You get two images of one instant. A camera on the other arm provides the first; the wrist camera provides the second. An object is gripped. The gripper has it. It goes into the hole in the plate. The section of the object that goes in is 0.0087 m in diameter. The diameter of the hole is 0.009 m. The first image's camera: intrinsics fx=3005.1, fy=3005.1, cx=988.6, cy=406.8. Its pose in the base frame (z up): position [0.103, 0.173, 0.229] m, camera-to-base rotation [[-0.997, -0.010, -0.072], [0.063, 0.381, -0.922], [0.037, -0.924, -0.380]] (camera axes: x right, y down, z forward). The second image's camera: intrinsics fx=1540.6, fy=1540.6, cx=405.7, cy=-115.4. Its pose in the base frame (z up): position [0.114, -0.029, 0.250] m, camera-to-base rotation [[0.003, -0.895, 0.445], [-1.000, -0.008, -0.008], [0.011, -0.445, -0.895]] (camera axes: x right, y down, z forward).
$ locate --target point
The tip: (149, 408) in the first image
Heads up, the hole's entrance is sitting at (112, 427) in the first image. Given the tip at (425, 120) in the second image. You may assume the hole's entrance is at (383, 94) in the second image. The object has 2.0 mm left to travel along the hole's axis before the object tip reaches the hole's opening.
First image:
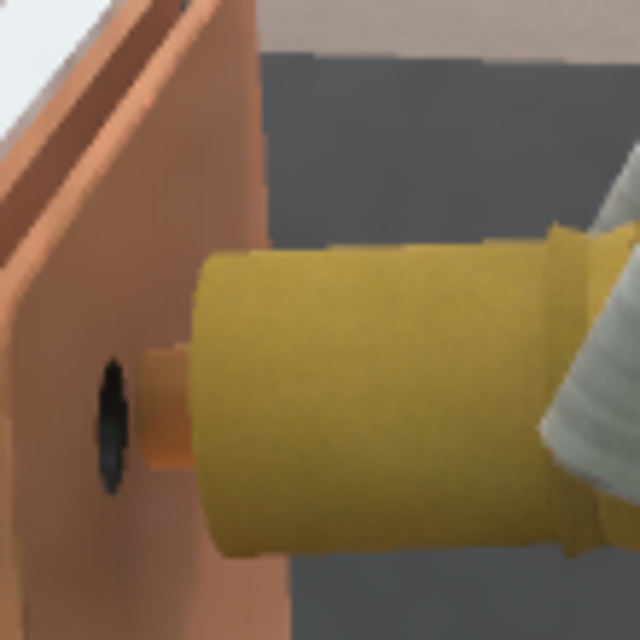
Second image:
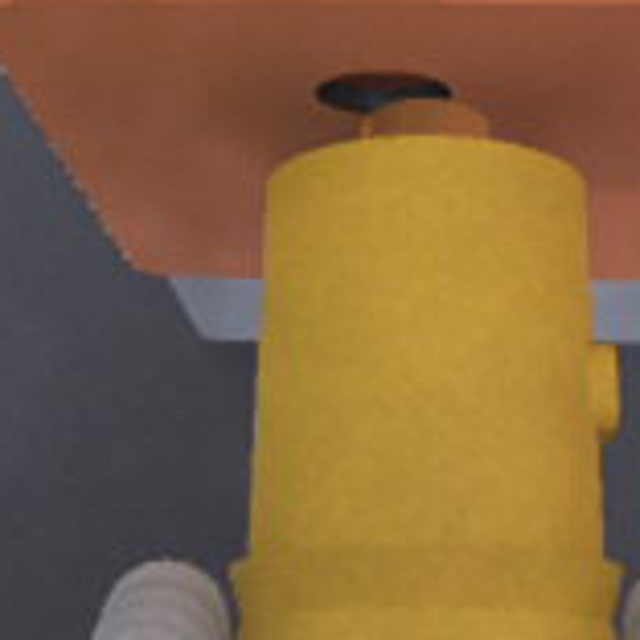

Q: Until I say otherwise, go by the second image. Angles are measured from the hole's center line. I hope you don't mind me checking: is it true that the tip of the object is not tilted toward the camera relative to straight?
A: Yes
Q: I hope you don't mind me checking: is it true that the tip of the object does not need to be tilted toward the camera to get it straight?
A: No
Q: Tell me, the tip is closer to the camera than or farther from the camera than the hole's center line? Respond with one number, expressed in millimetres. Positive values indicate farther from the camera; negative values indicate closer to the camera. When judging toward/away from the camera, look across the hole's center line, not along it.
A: 0
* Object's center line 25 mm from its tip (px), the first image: (496, 395)
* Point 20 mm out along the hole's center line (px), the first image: (395, 430)
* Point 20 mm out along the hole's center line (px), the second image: (380, 380)
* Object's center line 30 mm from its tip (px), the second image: (425, 575)
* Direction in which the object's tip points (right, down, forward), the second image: [0.01, -0.87, 0.50]
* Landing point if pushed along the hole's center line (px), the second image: (425, 93)
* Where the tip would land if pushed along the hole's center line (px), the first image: (121, 408)
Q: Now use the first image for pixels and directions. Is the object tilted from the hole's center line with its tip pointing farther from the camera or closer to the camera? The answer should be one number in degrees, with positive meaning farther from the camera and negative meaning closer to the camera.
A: 1.4
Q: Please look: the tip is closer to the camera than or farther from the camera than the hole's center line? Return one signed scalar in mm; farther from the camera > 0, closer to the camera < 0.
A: 3
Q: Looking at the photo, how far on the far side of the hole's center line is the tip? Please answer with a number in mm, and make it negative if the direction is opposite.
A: 3
